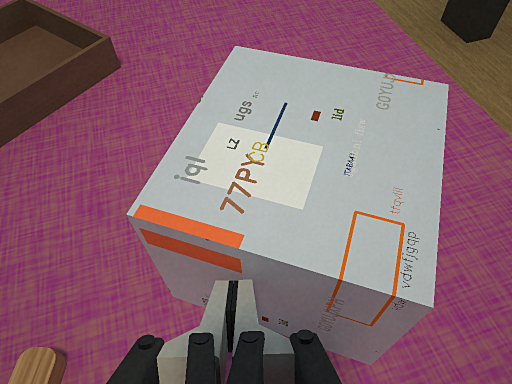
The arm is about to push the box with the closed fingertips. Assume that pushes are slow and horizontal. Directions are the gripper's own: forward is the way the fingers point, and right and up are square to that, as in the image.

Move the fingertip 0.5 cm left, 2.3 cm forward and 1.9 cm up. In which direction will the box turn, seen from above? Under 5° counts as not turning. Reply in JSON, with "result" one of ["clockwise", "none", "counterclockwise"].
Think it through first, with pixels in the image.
The push goes from (234, 299) to (224, 233).
In the image, it goes mostly up.
The center of mass is at (300, 198). Projected to the push's height, it's at (302, 179).
The push's line passes left of the center of mass.
Pushing up, left of the center of mass, turns it clockwise.
Answer: {"result": "clockwise"}
